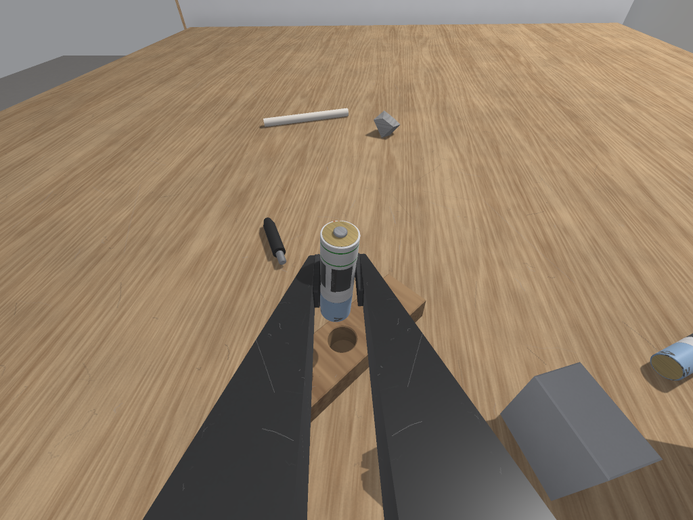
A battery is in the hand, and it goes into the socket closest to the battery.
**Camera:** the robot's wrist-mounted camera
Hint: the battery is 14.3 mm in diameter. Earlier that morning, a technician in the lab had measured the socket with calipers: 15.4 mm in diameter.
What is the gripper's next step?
Swing the battery's tail end 5° left and 4° away from the camera, pivoting on its lower end. Move the battery 2.1 mm right and 0.9 mm towards the camera. Then push it straight in.
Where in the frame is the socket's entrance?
(341, 338)
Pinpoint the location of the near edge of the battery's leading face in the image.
(336, 322)
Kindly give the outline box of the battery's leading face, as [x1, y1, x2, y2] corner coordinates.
[320, 296, 350, 322]
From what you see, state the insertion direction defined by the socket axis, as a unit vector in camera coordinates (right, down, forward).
[0.03, 0.70, 0.72]
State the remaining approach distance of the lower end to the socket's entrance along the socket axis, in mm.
26.0 mm
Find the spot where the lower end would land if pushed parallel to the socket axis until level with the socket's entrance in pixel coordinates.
(337, 337)
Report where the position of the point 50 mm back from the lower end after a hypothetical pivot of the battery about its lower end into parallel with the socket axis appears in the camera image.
(328, 227)
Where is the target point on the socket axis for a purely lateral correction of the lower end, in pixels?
(339, 310)
